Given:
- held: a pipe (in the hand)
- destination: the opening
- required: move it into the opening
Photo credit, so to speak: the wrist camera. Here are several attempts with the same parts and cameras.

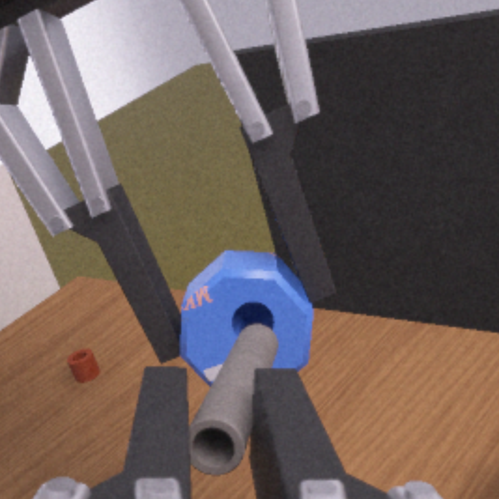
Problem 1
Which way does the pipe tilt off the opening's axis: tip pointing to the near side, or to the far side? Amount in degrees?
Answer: Far side, 3 deg

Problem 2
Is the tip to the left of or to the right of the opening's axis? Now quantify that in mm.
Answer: Right, 1.5 mm
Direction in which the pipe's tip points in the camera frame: [0.18, -0.32, 0.93]

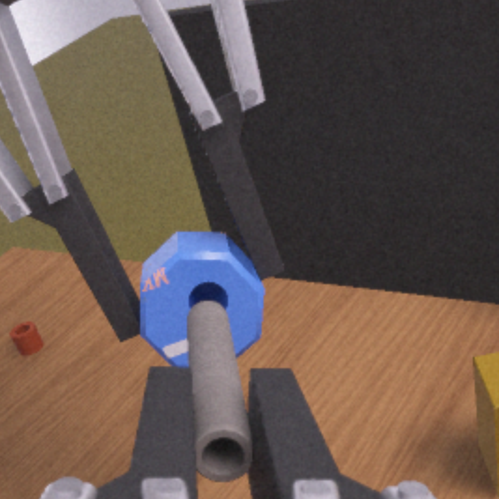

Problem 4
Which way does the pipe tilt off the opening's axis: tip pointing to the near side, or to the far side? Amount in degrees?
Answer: 0 deg

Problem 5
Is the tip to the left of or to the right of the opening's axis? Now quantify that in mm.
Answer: Left, 1.0 mm
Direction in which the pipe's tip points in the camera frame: [-0.02, -0.43, 0.90]

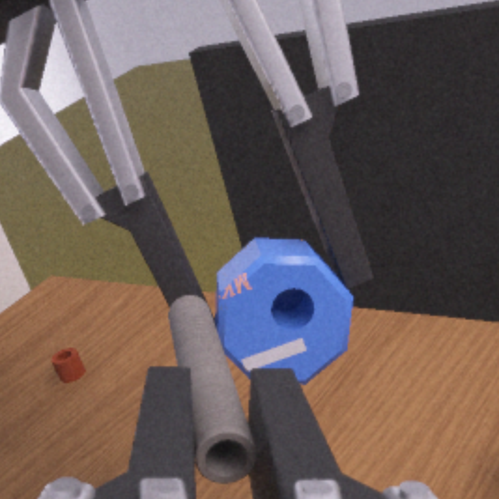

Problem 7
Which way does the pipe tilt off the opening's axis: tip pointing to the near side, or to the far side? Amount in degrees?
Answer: Near side, 6 deg

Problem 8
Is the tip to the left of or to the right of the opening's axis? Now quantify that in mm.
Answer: Left, 31.8 mm
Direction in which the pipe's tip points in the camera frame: [-0.09, -0.45, 0.89]

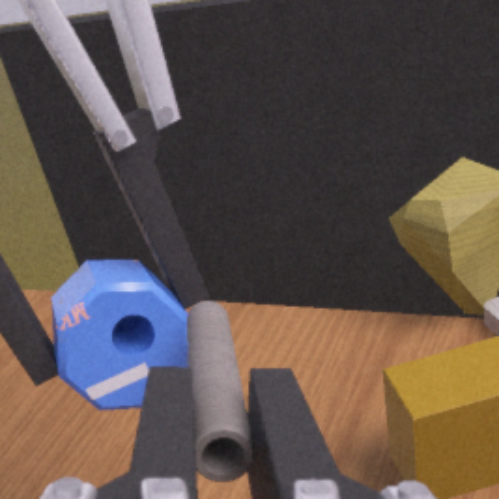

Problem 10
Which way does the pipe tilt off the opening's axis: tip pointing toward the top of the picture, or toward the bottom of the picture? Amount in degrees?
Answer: Up, 1 deg

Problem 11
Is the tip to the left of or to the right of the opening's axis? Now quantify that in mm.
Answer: Right, 22.0 mm
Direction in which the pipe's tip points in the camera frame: [-0.02, -0.43, 0.90]

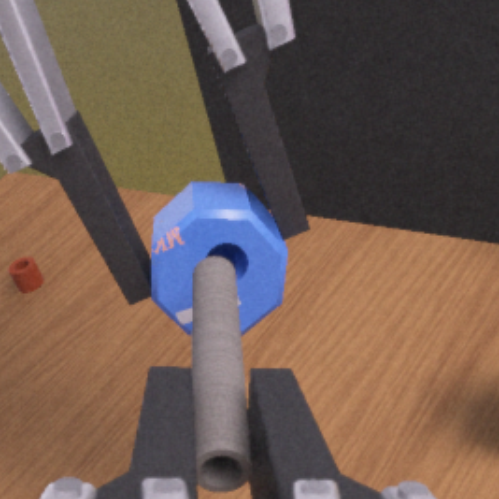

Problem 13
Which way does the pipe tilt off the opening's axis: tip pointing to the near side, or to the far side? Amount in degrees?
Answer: Near side, 6 deg

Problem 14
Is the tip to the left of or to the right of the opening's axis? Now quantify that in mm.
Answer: Left, 4.1 mm
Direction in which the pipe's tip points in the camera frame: [0.01, -0.61, 0.79]

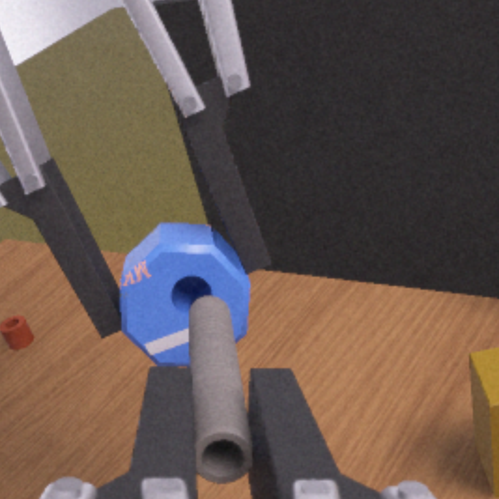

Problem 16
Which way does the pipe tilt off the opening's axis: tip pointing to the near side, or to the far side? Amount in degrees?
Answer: Near side, 1 deg

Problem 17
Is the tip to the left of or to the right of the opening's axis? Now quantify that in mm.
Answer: Right, 5.0 mm
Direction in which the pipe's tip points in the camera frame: [-0.01, -0.45, 0.89]

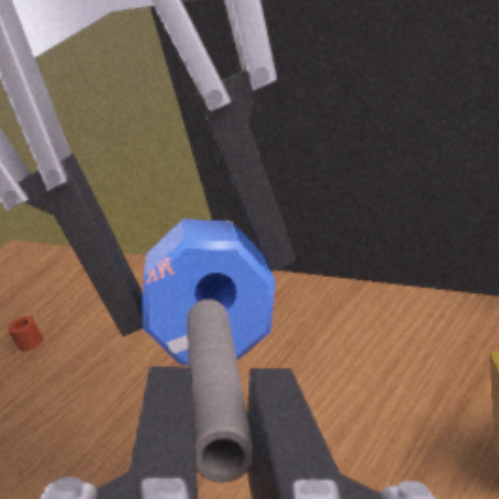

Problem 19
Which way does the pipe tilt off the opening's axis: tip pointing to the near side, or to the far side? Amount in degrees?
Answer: 0 deg

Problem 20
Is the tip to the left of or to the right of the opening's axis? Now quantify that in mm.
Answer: Left, 3.7 mm
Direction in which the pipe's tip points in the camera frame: [-0.02, -0.43, 0.90]

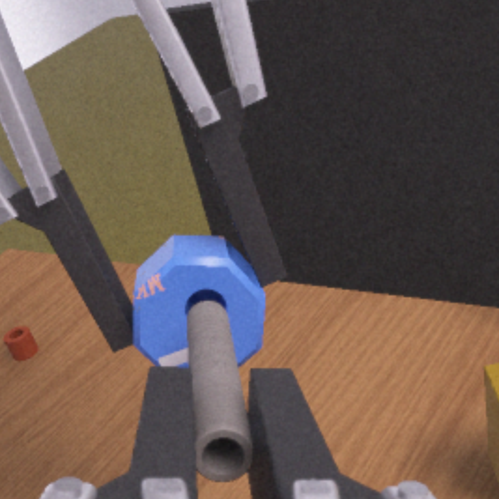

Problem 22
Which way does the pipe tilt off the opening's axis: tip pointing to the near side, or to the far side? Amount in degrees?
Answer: 0 deg

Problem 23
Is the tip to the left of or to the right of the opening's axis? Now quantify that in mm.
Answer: 0.0 mm
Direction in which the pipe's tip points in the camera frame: [-0.02, -0.43, 0.90]
